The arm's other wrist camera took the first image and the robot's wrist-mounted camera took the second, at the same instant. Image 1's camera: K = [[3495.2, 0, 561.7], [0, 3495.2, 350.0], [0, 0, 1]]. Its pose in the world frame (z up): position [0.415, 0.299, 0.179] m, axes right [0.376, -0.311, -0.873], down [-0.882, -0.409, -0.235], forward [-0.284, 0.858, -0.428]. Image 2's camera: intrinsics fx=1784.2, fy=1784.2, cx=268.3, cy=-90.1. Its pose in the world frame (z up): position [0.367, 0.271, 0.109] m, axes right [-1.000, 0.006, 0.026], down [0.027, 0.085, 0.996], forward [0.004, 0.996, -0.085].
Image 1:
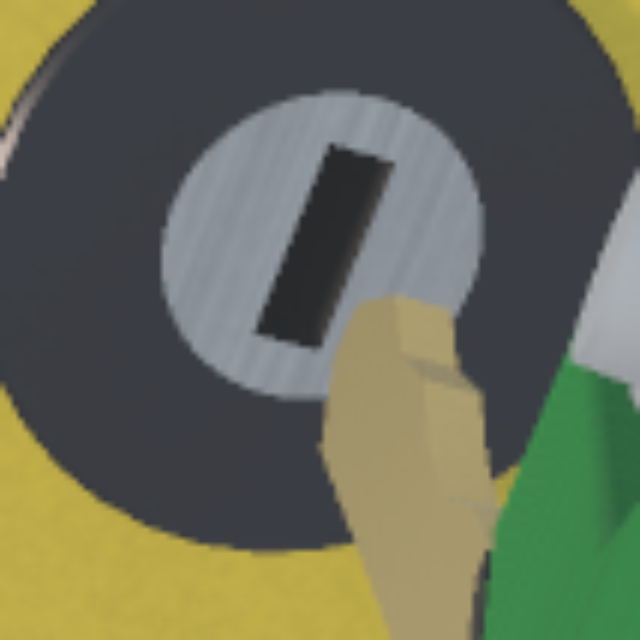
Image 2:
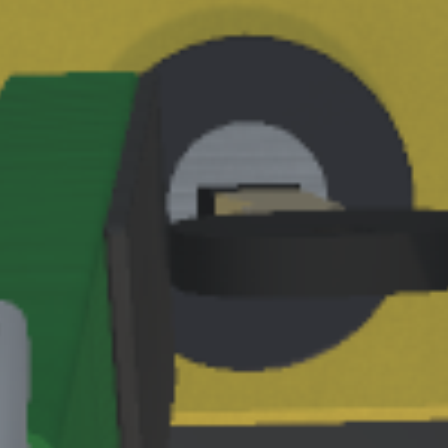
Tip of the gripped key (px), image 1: (373, 335)
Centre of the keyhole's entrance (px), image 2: (248, 202)
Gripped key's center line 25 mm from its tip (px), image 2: (293, 230)
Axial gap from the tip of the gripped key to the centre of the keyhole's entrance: 8 mm
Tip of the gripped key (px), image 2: (253, 206)
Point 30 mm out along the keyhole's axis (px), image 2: (241, 233)
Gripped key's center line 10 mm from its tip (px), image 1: (427, 463)
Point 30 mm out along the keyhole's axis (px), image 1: (525, 553)
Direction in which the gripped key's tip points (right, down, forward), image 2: [-0.13, 0.09, 0.99]

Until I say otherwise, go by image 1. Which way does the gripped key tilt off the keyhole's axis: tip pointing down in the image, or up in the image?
Up

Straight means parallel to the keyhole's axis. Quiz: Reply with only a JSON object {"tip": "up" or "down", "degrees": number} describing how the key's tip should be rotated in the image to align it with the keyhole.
{"tip": "down", "degrees": 7}
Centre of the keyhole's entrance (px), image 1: (323, 248)
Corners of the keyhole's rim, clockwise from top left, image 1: (328, 142), (395, 162), (319, 350), (252, 333)
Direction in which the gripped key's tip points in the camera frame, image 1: [-0.26, -0.53, 0.81]
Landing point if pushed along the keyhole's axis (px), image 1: (325, 261)

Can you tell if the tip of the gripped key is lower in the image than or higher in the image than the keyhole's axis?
Lower

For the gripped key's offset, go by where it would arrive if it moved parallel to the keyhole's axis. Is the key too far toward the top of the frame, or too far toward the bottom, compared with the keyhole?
Too far toward the bottom
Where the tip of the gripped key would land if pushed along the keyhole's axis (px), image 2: (254, 198)
